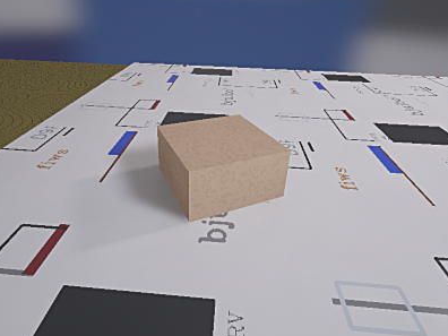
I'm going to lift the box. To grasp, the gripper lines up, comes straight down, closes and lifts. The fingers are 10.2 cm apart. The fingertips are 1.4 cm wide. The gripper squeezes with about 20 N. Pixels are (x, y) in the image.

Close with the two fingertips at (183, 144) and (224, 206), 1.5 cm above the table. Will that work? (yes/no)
yes
